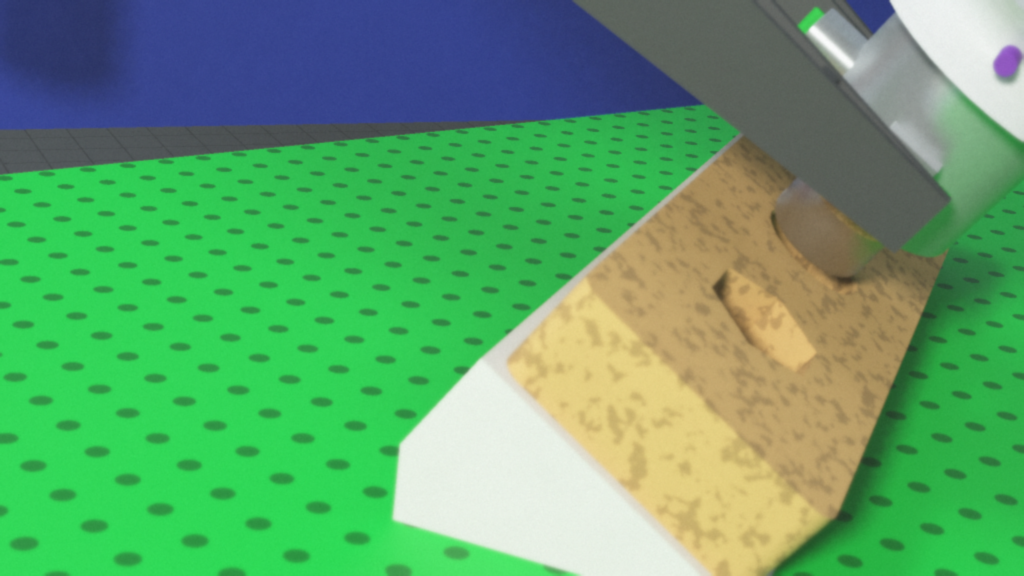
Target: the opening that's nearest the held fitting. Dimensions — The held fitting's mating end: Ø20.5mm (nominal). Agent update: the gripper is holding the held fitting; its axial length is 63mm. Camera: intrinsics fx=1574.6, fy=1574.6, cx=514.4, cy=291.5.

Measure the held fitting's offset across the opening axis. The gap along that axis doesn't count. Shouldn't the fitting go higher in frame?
No
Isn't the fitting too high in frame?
Yes
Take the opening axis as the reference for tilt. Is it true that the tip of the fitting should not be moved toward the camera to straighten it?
No
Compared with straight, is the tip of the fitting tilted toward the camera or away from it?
The tip is tilted 6° away from the camera.
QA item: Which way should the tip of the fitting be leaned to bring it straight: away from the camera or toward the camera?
The tip should be leaned 6° toward the camera.
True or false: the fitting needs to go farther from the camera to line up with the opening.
True
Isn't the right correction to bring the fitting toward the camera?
No
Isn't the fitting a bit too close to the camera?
Yes
